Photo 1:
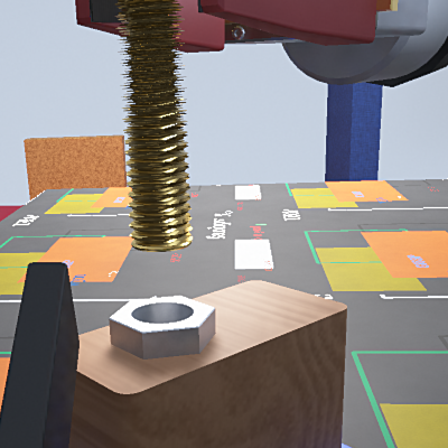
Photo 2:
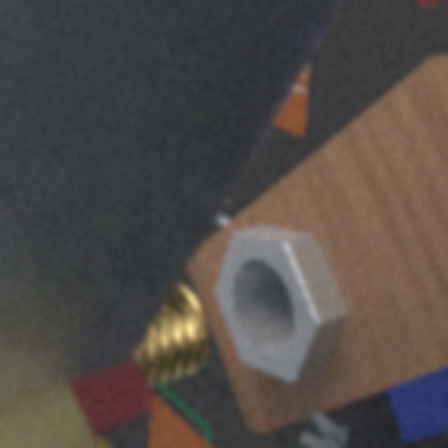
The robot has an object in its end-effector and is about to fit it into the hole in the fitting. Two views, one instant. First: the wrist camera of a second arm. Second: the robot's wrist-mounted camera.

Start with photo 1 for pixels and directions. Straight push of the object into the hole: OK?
No. Shift the object 0.1 cm left and 0.1 cm towards the camera. Then push it straight in.

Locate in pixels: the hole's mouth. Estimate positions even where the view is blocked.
[162, 312]

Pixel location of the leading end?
[161, 244]

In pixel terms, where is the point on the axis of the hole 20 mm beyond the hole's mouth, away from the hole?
[159, 253]

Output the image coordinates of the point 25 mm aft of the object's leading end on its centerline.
[157, 165]

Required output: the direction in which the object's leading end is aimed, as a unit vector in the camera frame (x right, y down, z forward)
[0.05, 0.95, 0.31]

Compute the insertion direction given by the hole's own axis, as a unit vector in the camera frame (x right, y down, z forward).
[0.04, 0.95, 0.32]

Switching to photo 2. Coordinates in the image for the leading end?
[182, 325]

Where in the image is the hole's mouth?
[262, 306]

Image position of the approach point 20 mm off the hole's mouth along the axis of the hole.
[190, 326]

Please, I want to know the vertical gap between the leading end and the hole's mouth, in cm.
2.2

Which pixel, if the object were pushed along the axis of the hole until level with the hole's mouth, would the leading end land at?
[264, 303]

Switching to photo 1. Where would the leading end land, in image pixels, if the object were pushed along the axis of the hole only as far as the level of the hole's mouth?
[164, 311]
